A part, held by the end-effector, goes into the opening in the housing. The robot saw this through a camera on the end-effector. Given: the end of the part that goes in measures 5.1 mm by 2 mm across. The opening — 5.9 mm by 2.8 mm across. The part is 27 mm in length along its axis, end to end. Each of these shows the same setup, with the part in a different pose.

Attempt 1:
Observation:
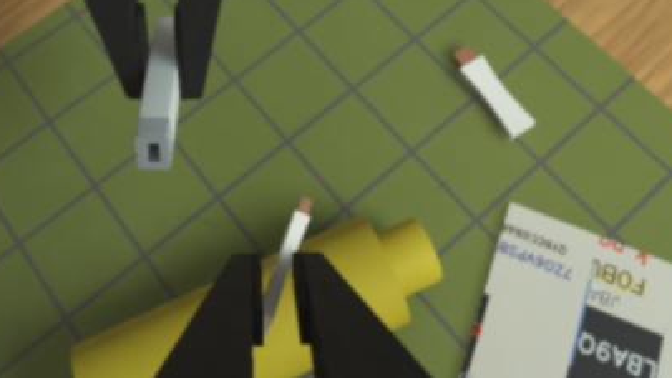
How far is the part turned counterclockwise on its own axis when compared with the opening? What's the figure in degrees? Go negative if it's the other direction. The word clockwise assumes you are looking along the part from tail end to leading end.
-15
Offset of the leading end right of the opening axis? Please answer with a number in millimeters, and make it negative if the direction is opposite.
32
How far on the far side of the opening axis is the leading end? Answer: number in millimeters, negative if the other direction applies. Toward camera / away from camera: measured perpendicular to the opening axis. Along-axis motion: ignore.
2
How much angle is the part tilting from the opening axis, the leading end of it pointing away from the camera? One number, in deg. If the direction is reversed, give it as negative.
-2
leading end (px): x=304, y=205

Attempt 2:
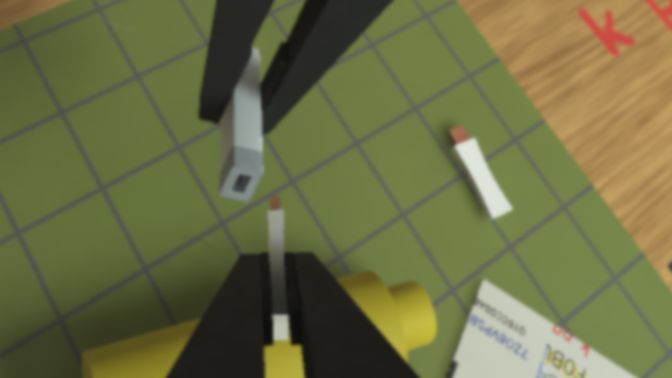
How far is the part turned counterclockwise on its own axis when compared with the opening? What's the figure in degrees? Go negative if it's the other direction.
20
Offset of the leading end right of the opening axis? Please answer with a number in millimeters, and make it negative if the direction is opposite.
7
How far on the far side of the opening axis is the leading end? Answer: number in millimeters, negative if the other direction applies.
-4
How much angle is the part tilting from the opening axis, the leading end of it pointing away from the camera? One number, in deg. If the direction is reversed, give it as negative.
0
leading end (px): x=274, y=203

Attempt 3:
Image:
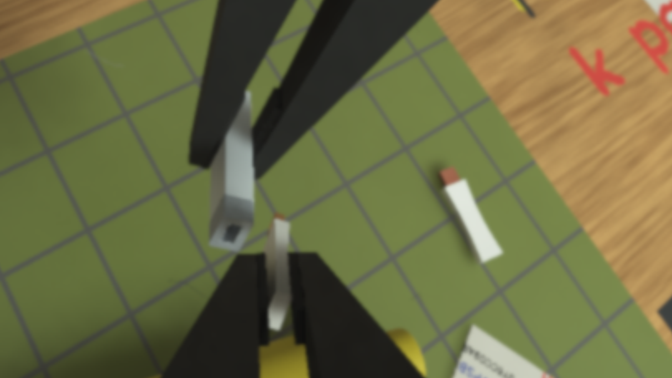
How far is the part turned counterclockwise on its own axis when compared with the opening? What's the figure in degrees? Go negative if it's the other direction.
2
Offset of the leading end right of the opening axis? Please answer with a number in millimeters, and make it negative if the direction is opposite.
9
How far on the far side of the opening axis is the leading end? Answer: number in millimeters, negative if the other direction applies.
-4
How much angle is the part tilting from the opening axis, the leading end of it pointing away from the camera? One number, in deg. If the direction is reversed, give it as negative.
19
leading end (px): x=275, y=223

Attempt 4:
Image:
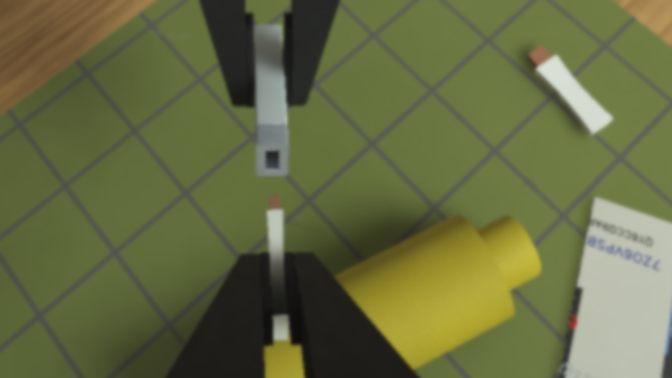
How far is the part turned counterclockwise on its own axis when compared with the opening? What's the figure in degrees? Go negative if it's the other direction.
0
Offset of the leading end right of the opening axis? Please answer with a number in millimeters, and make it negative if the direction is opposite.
0
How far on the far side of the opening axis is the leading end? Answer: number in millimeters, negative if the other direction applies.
0
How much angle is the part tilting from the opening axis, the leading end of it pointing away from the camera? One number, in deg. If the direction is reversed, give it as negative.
0
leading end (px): x=274, y=202
